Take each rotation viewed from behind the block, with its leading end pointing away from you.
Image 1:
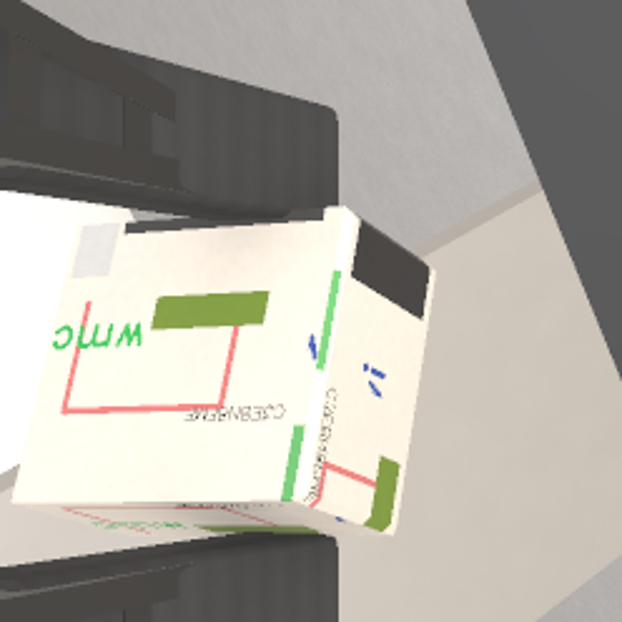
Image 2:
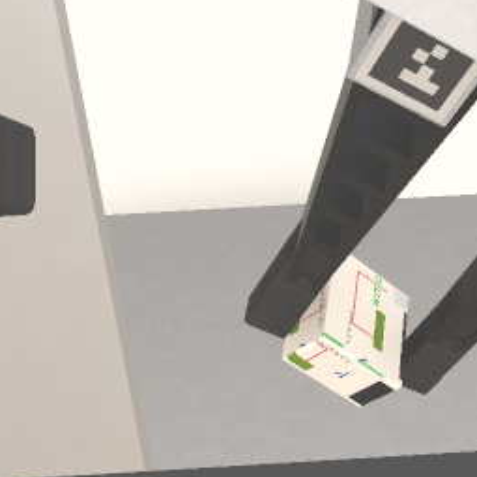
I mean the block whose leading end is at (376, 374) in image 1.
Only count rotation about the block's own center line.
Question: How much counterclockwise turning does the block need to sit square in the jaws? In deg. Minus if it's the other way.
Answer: -18
